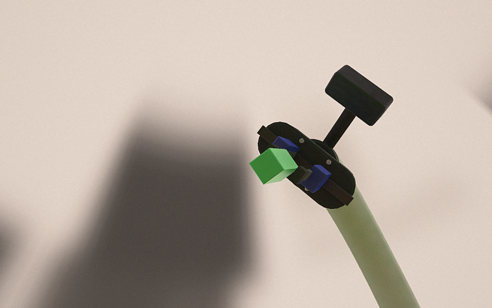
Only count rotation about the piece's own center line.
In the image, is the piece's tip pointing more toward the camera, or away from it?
Toward
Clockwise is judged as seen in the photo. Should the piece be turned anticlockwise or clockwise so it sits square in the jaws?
Anticlockwise
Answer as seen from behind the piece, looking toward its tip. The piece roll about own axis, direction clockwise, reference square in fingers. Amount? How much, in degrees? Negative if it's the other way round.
-15.9
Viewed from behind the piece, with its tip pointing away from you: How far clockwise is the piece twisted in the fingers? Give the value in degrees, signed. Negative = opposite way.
-15.9
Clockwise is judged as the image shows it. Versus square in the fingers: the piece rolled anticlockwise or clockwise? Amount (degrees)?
15.9 deg clockwise
